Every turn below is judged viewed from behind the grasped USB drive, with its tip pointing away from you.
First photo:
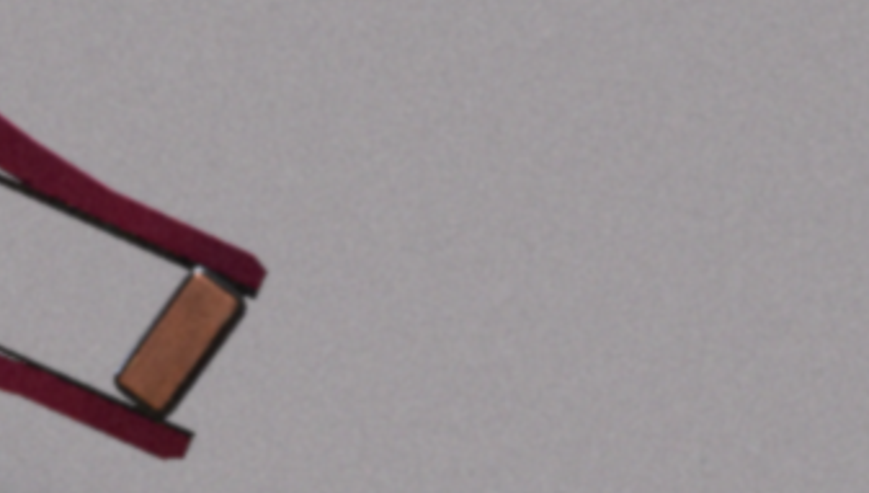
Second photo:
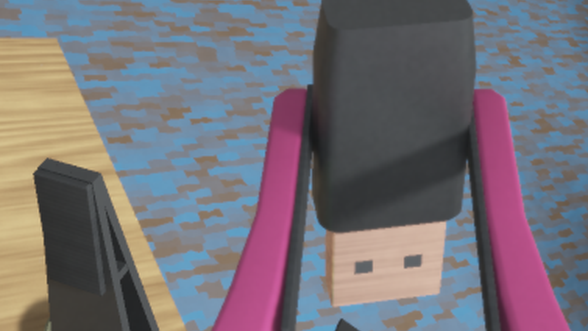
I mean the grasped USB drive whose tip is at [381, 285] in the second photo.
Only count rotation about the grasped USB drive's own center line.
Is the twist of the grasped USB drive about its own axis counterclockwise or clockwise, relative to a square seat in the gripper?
counterclockwise
